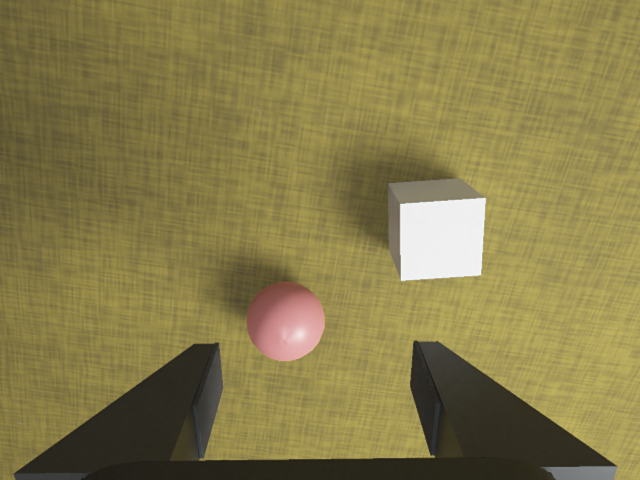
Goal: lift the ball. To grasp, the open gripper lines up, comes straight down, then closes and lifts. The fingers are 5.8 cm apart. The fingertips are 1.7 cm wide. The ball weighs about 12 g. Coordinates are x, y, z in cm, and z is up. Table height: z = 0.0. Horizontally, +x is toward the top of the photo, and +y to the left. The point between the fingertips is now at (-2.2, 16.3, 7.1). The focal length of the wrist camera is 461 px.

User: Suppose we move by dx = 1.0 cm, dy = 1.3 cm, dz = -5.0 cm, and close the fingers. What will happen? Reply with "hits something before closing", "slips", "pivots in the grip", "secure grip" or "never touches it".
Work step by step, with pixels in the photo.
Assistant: Open fingertips: (209, 266) and (354, 265)
Their height above the table: 2.1 cm
Way in: clear.
Between the pads: nothing. They close 0.3 cm to the side of it.
Answer: never touches it

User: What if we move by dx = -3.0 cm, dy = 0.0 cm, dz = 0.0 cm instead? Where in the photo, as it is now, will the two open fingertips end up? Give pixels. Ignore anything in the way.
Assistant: (228, 440) and (404, 438)

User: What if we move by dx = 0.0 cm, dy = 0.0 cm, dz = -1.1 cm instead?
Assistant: (227, 345) and (404, 343)

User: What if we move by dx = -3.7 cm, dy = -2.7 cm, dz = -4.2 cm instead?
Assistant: (312, 378) and (450, 376)

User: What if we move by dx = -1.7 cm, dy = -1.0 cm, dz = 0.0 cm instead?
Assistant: (258, 410) and (440, 408)
